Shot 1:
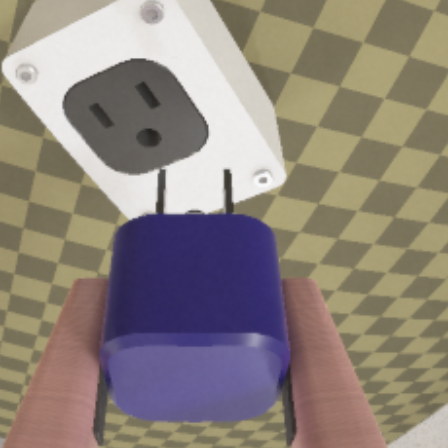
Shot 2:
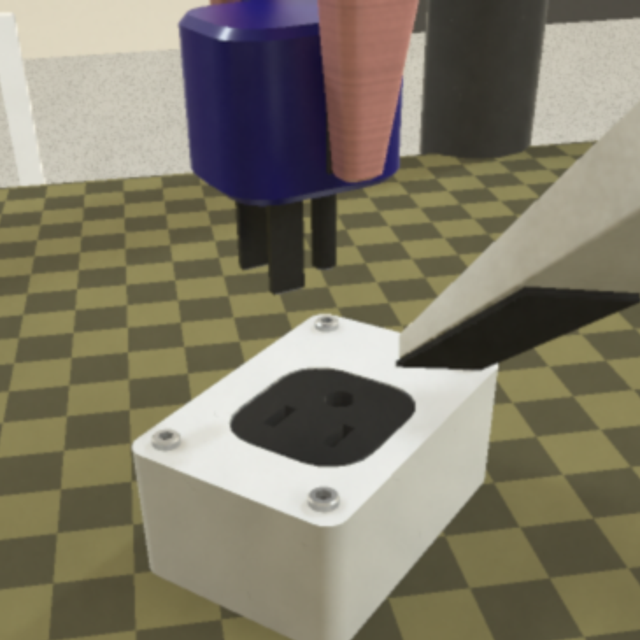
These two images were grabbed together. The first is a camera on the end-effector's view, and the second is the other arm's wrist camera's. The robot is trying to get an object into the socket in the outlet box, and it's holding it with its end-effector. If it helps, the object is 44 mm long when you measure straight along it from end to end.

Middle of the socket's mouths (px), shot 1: [135, 121]
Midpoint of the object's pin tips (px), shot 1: [194, 196]
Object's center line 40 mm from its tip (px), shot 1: [194, 369]
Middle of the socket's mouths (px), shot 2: [323, 412]
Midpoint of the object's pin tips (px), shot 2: [296, 272]
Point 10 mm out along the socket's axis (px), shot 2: [323, 365]
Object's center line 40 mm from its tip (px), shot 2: [290, 35]
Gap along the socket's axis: 22 mm
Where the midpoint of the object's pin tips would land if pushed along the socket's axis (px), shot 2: [298, 378]
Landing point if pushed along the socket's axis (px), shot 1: [194, 128]
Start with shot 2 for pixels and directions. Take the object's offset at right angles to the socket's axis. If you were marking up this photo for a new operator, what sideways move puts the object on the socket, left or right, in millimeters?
Right, 5 mm
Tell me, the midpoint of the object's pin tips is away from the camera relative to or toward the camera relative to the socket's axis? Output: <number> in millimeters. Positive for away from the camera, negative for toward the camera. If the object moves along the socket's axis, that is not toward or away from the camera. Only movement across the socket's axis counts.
13
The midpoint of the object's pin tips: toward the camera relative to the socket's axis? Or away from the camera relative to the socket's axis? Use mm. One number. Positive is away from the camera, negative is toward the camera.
13
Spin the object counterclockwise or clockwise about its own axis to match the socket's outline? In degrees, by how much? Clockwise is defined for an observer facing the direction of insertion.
Counterclockwise, 28.7°
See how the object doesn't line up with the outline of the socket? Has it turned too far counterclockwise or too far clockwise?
clockwise
